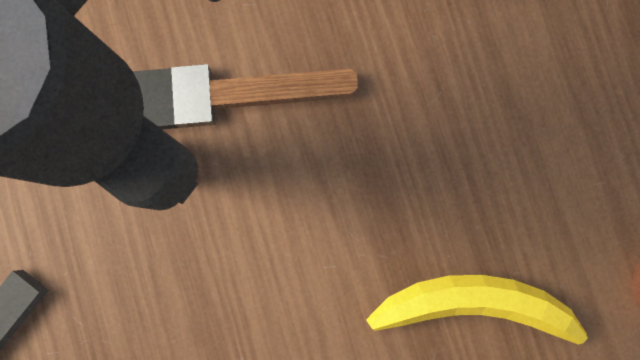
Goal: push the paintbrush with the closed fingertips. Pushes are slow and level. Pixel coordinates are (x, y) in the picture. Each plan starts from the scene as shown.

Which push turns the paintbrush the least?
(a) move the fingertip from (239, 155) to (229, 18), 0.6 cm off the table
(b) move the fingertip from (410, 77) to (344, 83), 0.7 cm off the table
(b)

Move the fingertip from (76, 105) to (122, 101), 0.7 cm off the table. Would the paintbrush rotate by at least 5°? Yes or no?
No

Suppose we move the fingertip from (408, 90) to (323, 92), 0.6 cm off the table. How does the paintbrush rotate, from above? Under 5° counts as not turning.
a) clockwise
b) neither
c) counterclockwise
b

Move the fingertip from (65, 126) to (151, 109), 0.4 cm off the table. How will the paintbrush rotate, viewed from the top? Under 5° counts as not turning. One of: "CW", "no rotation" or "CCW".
no rotation

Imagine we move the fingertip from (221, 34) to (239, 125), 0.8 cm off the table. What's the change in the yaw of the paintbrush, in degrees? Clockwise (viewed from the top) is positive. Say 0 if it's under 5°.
20

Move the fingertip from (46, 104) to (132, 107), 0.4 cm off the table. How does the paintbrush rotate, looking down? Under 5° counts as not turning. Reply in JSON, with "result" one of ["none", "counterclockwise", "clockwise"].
{"result": "none"}
